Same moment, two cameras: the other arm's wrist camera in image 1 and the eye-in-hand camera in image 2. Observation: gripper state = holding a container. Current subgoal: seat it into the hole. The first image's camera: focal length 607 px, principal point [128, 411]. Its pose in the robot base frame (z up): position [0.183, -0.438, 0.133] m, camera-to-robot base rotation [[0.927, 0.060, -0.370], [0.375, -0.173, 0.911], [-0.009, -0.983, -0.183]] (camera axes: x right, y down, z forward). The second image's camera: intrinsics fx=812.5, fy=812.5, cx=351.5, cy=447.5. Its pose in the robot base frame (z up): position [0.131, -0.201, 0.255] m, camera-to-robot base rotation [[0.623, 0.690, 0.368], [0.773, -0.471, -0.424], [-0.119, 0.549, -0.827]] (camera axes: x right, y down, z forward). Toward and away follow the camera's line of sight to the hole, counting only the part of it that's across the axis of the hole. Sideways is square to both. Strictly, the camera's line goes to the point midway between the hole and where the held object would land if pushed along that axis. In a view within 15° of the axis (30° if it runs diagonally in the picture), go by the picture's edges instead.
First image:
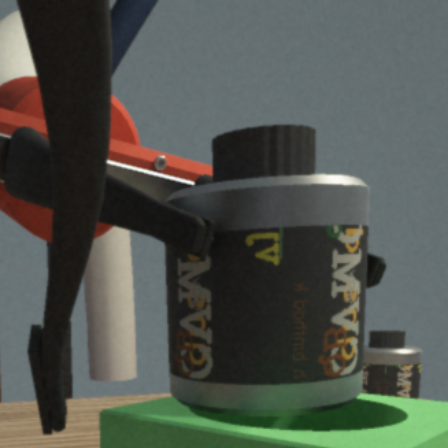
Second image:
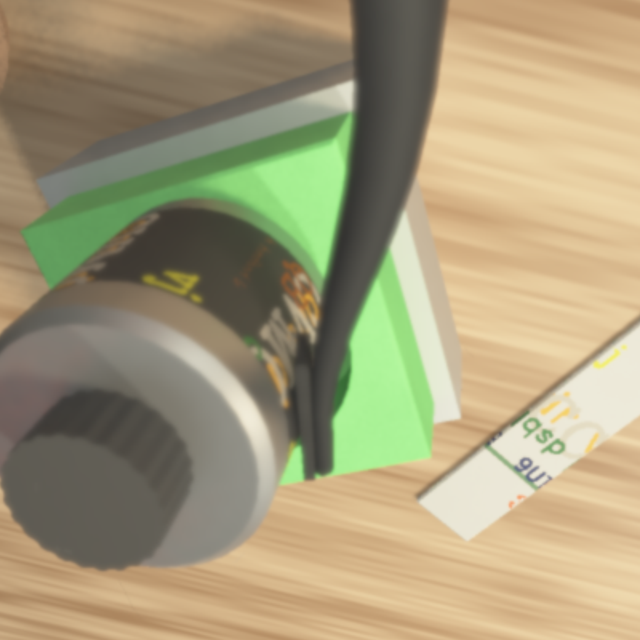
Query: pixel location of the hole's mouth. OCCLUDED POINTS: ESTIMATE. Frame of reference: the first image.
[293, 408]

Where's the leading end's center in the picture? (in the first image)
[262, 396]

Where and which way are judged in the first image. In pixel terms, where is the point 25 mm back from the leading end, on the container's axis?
[262, 299]

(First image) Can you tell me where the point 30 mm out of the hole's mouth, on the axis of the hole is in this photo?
[298, 285]

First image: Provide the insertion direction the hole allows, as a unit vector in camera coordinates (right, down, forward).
[0.01, 0.98, 0.18]

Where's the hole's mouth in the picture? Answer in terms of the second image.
[230, 356]

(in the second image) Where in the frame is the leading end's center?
[220, 313]

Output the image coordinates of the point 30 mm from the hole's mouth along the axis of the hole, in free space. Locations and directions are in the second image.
[190, 431]

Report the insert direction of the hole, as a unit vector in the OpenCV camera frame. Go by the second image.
[0.12, -0.55, 0.83]

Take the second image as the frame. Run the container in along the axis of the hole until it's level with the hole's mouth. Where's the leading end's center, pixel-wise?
[223, 309]

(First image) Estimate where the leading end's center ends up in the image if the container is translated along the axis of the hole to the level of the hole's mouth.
[262, 402]

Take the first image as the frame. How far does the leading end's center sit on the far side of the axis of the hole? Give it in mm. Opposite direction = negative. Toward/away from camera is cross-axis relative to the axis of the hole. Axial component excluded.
7.2

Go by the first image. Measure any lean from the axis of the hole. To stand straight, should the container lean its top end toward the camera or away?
away

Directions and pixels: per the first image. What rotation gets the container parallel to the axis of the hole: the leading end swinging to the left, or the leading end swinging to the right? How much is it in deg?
1.6 degrees left

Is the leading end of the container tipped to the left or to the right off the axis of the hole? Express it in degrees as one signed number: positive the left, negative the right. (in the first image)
-1.6

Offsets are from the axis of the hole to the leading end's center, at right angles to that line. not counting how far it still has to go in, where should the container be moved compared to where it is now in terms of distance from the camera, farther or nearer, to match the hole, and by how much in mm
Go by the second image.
farther, 8.7 mm
